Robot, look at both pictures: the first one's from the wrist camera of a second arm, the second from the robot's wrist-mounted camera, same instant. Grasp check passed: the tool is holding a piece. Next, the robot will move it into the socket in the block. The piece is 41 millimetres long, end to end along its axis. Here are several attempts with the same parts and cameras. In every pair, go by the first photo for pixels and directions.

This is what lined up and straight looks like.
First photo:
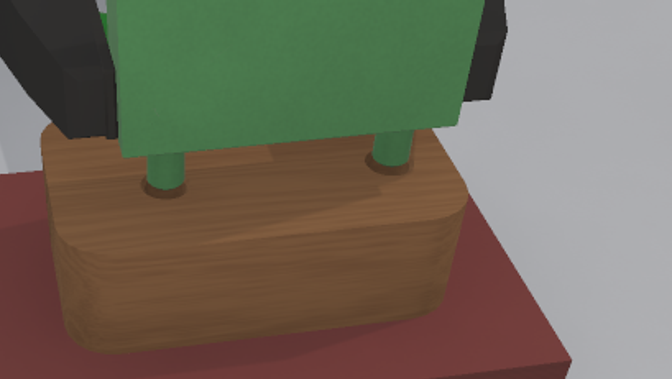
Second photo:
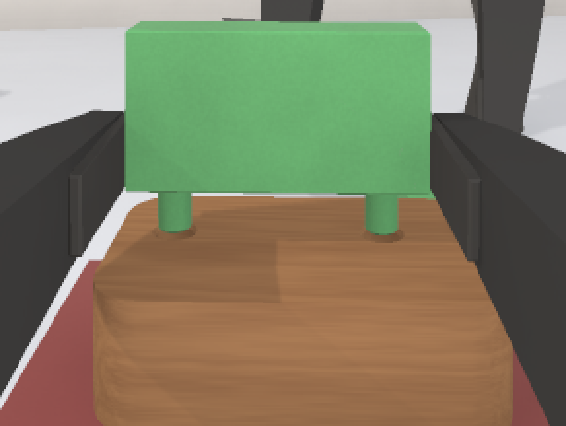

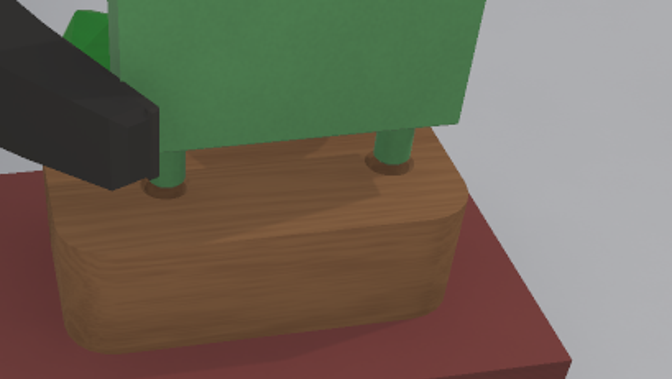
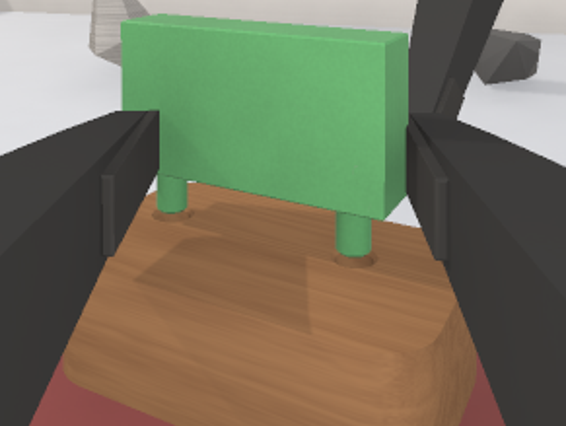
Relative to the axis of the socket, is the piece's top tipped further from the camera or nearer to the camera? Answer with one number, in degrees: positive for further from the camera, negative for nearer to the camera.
0
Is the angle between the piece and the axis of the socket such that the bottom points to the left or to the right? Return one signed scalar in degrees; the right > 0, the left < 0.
0
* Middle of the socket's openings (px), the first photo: [279, 172]
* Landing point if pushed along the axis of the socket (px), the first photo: [280, 172]

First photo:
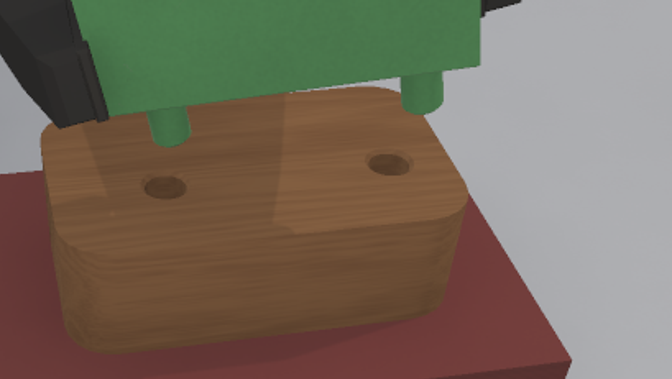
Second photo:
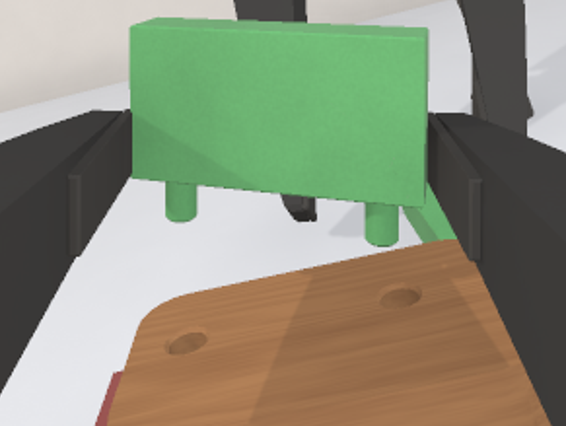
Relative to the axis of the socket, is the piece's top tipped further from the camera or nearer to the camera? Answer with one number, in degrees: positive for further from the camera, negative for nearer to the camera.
-3
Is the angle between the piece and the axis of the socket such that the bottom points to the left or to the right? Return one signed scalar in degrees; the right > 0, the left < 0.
+12
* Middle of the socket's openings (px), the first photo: [279, 172]
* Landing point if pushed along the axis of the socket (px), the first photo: [287, 195]
